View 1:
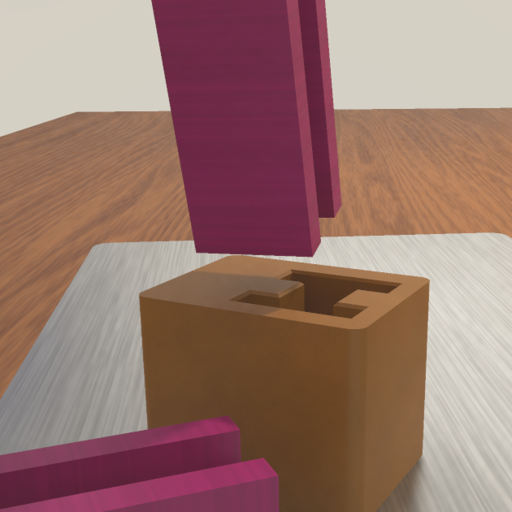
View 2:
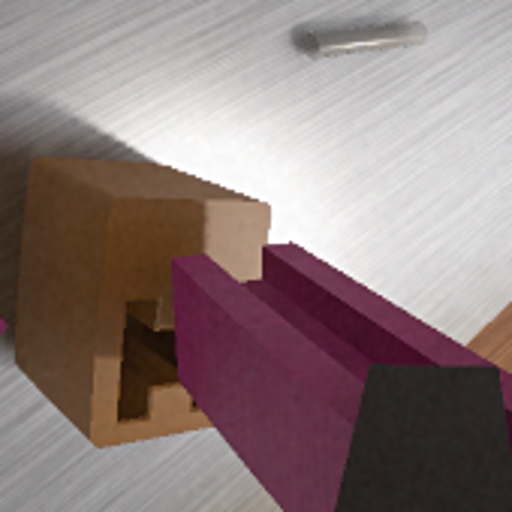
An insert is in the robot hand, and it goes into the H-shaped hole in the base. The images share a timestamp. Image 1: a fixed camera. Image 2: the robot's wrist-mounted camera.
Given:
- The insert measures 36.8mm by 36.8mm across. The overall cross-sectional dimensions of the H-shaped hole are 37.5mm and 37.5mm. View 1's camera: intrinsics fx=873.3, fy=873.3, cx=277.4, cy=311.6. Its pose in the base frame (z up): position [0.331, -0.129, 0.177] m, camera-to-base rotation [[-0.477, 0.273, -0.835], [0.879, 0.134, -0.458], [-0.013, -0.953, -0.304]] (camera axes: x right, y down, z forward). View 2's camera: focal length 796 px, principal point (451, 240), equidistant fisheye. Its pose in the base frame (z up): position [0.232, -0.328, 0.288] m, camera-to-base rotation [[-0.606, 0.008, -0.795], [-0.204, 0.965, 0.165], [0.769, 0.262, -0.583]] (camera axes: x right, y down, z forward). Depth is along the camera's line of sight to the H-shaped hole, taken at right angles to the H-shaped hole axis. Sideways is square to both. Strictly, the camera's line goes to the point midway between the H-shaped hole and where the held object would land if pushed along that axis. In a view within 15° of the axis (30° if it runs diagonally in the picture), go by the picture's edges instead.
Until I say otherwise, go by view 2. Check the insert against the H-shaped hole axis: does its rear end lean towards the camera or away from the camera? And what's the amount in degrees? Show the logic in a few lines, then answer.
Leading end at (235, 311)
50 mm back along its center line: (317, 384)
If it were straight, that would be at (357, 377)
The difference has a component of 26.2 px towards the camera
At about 2.67 px/mm, that's 26.2 / 2.67 = 9.8 mm
Its rear end leans asin(9.8 / 50) = 11° that way, so its leading end points away from the camera
So: 11° towards
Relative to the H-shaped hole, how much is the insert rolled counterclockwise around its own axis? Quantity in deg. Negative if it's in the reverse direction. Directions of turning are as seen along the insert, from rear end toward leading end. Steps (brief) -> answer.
Across its leading end, its midline runs from (174, 321) to (293, 300)
Matched to the H-shaped hole, that would run from (174, 310) to (292, 311)
So it's rolled about 11° counterclockwise
So: 11
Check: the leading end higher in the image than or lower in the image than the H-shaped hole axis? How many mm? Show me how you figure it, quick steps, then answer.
Leading end at (235, 311), H-shaped hole at (176, 357)
Gap along the axis ≈ 16.3 mm
Pushed straight in, it lands at (203, 293)
Its miss has a component of 69.1 px up in the image
Scale that way ≈ 3.32 px/mm
Offset = 69.1 / 3.32 = 20.8 mm
So: 20.8 mm higher
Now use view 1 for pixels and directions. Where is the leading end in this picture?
(271, 228)
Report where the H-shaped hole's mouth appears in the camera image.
(318, 291)
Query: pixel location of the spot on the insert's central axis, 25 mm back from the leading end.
(261, 152)
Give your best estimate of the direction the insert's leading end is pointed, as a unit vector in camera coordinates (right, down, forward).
[0.11, 0.86, 0.50]
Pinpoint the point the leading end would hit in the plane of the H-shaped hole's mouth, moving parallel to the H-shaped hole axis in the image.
(272, 278)
